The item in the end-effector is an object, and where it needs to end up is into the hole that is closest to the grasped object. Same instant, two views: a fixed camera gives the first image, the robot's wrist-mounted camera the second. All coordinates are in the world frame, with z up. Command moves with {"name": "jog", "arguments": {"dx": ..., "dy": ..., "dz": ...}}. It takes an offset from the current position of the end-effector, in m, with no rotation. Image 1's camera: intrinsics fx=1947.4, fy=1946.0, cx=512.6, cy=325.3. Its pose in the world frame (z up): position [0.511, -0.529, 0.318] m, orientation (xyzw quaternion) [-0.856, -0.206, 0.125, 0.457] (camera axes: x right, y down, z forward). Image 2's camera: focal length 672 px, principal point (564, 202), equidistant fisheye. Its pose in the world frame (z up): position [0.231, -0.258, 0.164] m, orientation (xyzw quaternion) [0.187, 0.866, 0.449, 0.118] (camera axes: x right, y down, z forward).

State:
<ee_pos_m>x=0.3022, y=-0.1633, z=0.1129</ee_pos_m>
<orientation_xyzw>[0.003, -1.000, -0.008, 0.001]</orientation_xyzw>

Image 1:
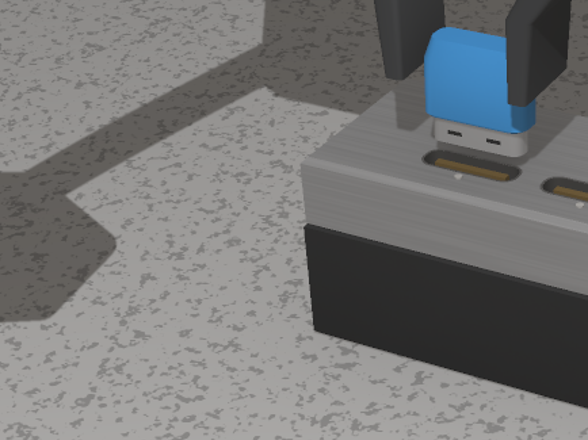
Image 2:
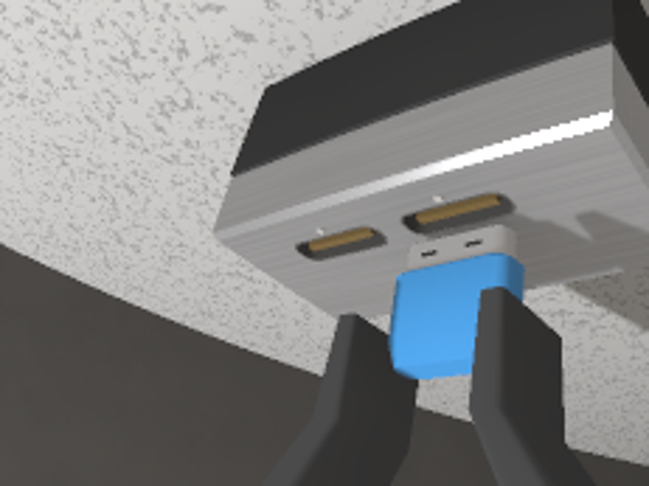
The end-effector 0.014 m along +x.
{"name": "jog", "arguments": {"dx": 0.0140, "dy": 0.0000, "dz": 0.0000}}
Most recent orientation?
[0.003, -1.000, -0.008, 0.001]
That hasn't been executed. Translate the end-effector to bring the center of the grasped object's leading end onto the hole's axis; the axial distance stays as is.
{"name": "jog", "arguments": {"dx": -0.0006, "dy": -0.0040, "dz": 0.0000}}
